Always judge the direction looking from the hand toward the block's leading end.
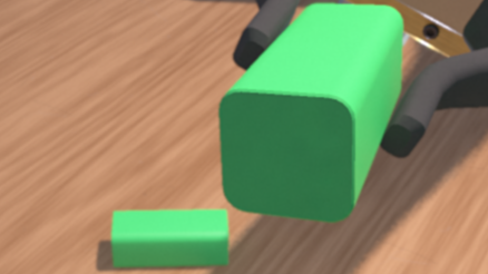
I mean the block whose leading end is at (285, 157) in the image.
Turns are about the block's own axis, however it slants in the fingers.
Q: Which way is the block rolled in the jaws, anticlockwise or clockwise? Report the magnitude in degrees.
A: clockwise, 28.1°
